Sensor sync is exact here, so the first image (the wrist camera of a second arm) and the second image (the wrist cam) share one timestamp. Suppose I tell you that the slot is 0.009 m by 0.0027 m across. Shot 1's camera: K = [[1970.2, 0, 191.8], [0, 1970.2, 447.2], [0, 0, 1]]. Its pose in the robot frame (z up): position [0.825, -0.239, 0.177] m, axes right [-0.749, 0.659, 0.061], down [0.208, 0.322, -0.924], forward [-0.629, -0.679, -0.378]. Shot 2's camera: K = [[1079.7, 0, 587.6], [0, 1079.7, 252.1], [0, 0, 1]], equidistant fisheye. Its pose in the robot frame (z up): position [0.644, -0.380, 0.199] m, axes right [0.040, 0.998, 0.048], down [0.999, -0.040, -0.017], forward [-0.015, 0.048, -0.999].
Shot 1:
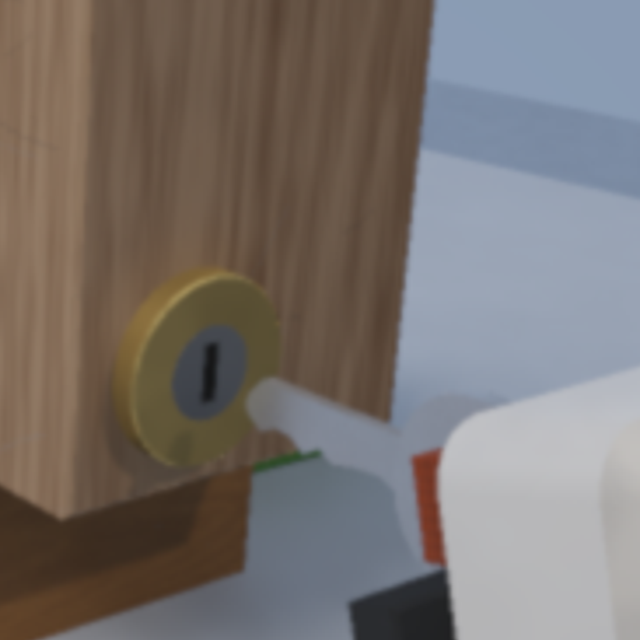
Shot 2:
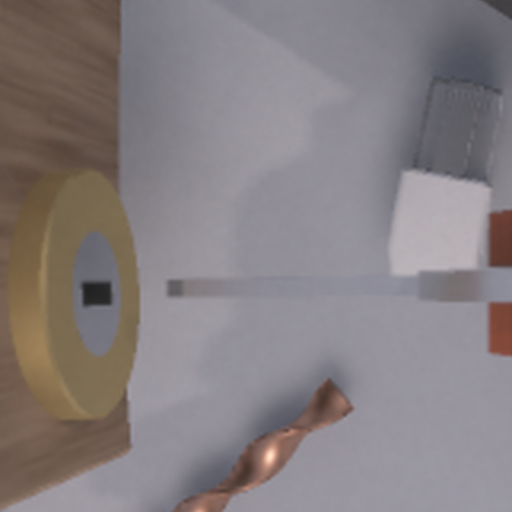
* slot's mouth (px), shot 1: (209, 372)
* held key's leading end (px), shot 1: (252, 400)
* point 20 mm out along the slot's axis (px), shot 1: (308, 416)
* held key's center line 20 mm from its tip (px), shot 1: (353, 443)
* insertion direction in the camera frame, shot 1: [-0.66, -0.32, 0.68]
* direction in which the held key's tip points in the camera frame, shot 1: [-0.64, -0.30, 0.70]
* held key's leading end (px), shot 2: (170, 287)
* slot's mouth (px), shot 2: (97, 293)
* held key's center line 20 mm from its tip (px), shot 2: (338, 285)
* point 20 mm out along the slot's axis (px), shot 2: (260, 287)
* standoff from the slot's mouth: 8.7 mm
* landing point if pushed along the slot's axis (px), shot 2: (102, 290)
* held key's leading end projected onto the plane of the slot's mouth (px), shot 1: (211, 382)
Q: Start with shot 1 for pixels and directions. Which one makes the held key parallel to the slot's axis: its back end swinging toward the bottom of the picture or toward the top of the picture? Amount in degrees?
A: 1 deg down
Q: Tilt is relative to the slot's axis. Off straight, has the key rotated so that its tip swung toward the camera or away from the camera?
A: Away from the camera
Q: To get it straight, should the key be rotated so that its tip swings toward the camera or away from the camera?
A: Toward the camera
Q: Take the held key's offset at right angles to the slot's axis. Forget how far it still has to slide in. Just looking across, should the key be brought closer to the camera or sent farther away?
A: closer
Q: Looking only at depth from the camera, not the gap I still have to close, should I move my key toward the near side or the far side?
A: Toward the near side.
